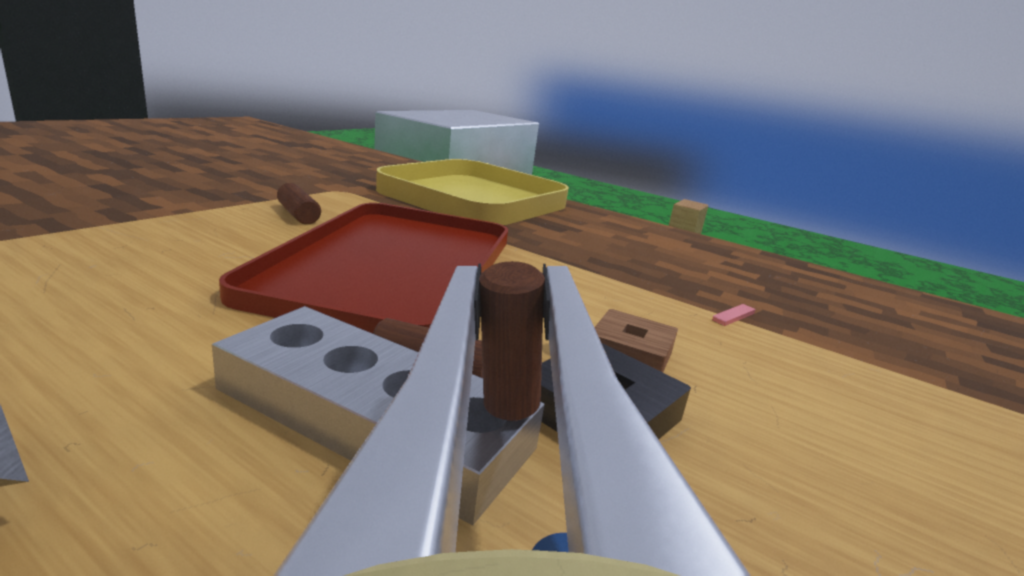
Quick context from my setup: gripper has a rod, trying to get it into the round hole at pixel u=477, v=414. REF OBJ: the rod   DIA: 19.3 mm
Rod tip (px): (512, 404)
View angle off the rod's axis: 49 degrees
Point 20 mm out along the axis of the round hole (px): (483, 362)
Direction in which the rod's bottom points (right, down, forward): [0.00, 0.87, 0.48]
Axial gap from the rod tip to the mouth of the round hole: 3.2 mm
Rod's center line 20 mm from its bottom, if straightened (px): (519, 352)
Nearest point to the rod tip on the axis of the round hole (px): (478, 406)
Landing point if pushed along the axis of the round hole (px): (510, 412)

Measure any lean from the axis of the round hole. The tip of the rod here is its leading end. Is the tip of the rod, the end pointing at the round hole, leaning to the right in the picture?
Yes

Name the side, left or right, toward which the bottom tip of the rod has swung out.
right

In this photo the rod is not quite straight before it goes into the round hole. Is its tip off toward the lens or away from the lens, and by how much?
Away from the lens, 7°

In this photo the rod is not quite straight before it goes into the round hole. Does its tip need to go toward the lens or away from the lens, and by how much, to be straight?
Toward the lens, 7°

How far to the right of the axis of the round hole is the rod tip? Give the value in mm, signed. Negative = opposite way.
+11.0

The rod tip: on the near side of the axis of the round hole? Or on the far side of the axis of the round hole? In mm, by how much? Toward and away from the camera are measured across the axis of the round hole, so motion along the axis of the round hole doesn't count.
3.6 mm to the far side
